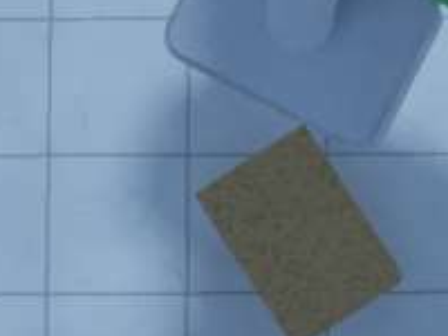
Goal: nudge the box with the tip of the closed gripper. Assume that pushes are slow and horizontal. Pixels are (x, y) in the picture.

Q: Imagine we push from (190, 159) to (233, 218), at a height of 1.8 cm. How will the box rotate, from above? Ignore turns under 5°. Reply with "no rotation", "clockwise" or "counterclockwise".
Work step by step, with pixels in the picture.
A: In the picture, it goes mostly down.
The center of mass is at (301, 240).
The push's line passes left of the center of mass.
Pushing down, left of the center of mass, turns it counterclockwise.
Answer: counterclockwise
